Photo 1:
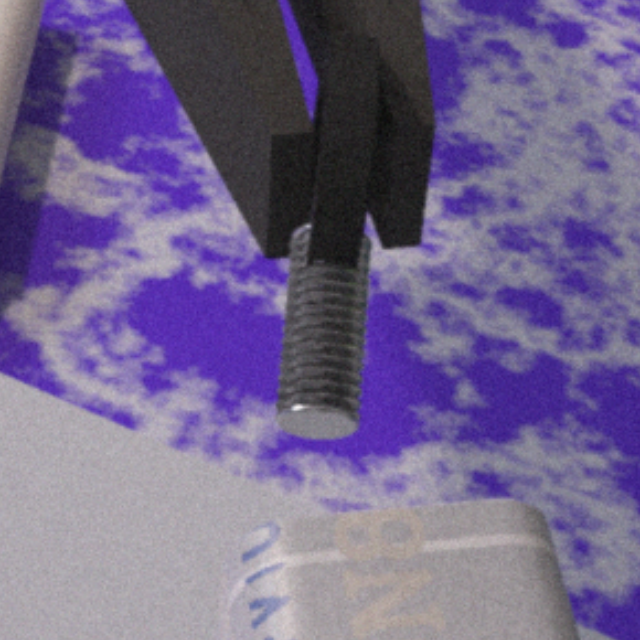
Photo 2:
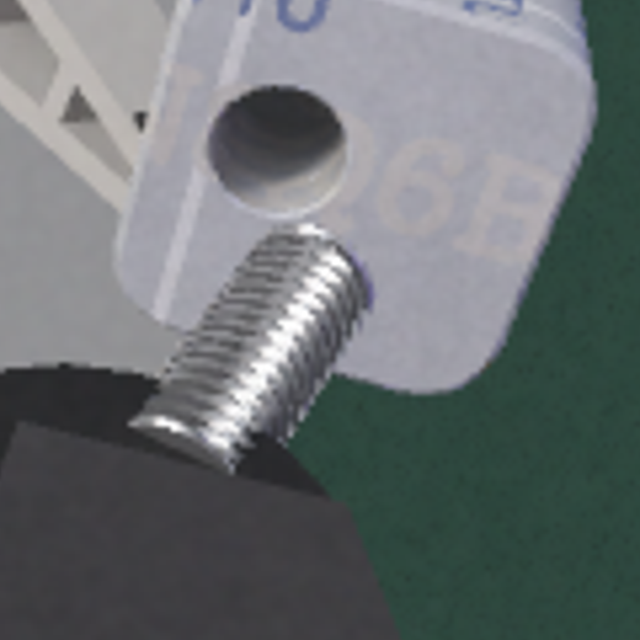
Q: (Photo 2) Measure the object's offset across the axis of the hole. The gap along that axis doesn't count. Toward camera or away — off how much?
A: 0.8 mm toward the camera.
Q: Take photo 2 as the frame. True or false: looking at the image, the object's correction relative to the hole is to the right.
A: False
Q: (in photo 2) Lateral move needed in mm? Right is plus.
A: -3.0 mm
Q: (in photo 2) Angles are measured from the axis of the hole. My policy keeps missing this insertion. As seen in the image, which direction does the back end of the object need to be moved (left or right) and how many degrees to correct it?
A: Right, 19 degrees
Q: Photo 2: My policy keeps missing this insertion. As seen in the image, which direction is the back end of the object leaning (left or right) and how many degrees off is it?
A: Left, 19 degrees
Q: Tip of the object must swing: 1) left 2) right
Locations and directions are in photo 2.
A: 1
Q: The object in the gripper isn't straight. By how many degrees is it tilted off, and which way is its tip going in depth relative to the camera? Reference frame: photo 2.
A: 8°, tip toward the camera
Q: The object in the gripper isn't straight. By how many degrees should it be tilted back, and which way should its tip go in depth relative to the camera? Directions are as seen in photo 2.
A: 8°, tip away from the camera
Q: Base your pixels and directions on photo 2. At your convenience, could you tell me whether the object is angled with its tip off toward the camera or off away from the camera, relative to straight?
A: Toward
